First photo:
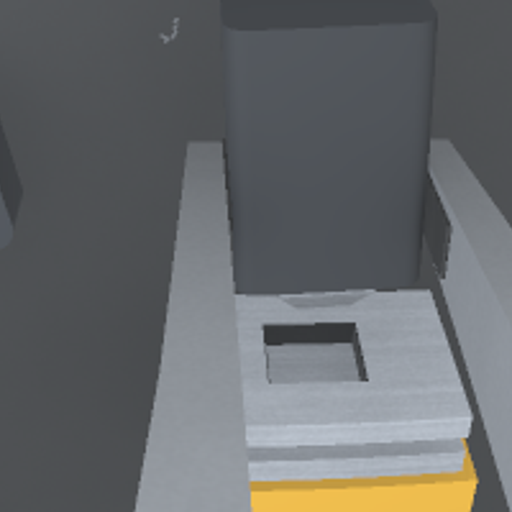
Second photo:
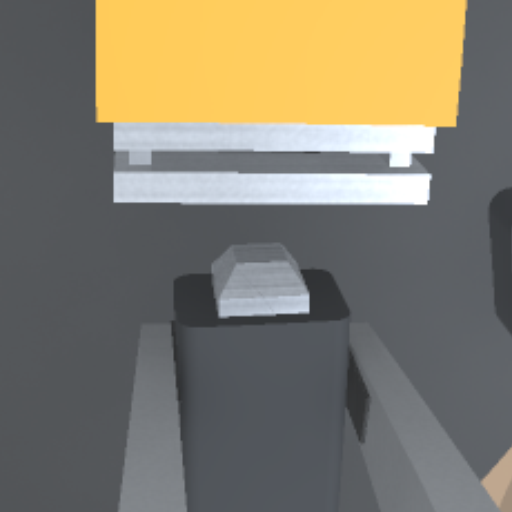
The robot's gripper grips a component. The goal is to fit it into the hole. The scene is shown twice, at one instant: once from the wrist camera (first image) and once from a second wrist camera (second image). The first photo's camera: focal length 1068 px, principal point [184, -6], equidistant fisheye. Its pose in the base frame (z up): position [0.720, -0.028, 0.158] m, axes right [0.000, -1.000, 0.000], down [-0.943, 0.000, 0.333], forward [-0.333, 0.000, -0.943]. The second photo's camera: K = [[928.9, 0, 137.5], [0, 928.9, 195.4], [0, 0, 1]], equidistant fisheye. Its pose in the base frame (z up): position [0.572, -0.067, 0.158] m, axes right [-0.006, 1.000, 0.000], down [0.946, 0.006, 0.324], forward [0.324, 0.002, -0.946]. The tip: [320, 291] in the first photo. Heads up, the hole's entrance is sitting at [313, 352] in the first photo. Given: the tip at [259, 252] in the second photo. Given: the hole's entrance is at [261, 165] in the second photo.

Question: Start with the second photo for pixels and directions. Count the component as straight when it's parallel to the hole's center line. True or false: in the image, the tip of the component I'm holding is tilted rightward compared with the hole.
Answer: False

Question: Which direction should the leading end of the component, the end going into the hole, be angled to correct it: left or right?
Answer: right

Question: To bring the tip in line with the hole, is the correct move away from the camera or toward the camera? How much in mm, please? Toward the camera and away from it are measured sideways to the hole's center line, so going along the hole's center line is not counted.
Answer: Away, 2 mm

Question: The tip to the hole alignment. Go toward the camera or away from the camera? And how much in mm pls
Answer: Away, 2 mm

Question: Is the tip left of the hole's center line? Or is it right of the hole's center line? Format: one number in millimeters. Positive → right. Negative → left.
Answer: 0

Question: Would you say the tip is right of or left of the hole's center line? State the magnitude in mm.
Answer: 0 mm

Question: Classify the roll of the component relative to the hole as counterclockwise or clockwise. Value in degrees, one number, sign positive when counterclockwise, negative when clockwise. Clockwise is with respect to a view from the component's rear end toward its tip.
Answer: 0.0
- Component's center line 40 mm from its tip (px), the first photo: [324, 46]
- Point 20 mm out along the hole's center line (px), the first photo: [322, 247]
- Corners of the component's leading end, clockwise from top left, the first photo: [292, 278], [343, 275], [349, 305], [297, 308]
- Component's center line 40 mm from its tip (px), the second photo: [255, 467]
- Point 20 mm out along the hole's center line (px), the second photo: [255, 286]
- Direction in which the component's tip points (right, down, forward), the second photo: [-0.04, -0.95, -0.31]
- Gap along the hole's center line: 13 mm
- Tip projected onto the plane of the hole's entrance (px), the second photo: [263, 170]
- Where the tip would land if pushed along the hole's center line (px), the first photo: [315, 360]

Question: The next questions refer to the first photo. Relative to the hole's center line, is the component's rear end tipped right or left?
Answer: Left
